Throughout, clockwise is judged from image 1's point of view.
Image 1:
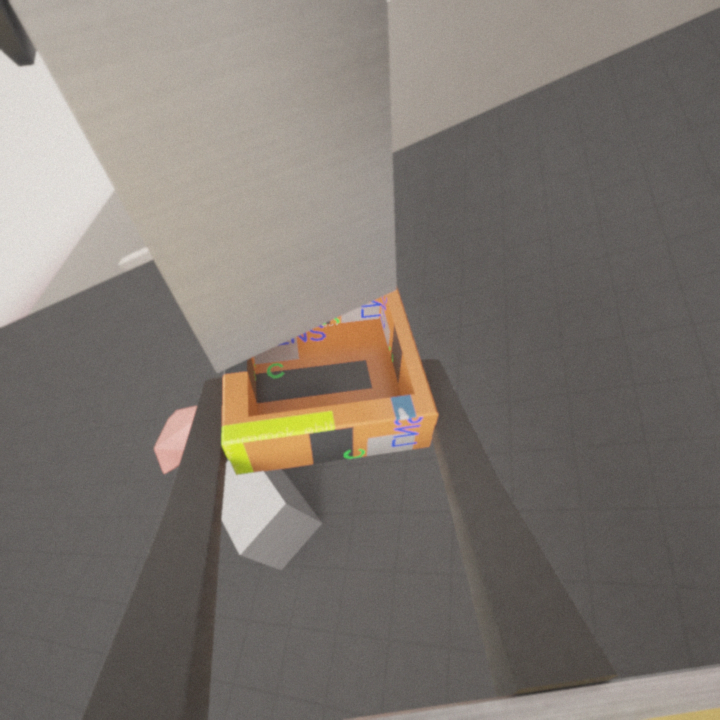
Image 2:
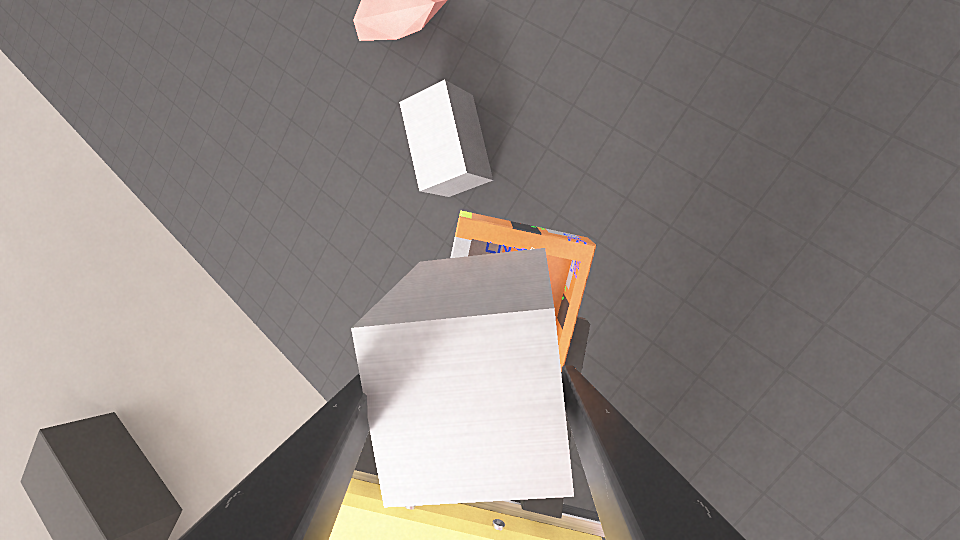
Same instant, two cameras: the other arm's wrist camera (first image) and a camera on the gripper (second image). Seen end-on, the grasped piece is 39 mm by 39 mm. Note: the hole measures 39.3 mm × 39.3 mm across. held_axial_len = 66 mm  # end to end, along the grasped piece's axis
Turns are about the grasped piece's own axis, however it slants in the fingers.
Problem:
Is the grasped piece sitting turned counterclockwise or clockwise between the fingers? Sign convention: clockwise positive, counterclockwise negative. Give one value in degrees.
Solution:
-9
